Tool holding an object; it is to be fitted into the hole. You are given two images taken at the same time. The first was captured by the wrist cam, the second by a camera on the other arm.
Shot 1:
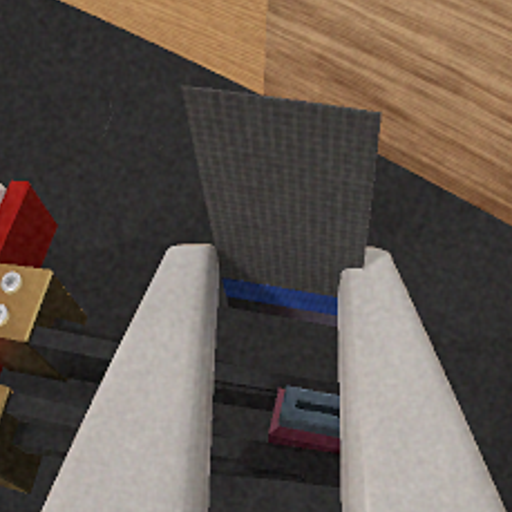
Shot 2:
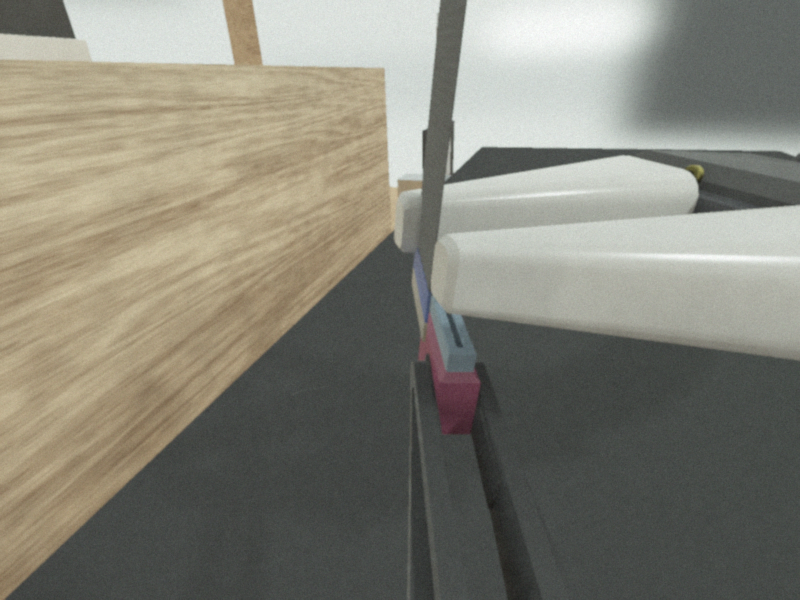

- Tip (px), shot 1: (291, 317)
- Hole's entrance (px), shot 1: (359, 415)
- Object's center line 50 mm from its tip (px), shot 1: (279, 107)
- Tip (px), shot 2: (417, 309)
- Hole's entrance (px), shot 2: (451, 320)
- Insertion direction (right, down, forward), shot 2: [-0.07, 0.88, 0.47]
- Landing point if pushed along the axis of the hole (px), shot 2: (413, 354)
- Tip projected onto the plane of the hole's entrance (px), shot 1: (290, 343)
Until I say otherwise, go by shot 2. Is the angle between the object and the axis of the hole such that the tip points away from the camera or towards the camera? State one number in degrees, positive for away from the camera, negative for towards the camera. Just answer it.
3
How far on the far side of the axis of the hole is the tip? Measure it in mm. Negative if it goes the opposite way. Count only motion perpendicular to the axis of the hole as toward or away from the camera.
-16
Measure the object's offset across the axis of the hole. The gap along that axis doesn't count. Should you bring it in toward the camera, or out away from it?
Out away from it
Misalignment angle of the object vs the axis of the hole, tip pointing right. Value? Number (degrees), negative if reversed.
-1
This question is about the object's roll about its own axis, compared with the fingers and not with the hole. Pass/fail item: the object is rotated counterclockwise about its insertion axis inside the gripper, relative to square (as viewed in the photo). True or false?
False
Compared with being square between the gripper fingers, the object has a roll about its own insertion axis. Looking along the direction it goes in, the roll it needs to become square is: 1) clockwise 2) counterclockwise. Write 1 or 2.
2
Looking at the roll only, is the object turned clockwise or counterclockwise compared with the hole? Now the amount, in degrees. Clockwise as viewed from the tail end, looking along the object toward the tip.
0 deg
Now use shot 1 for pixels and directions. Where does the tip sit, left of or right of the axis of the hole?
Left
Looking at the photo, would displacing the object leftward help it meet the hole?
No
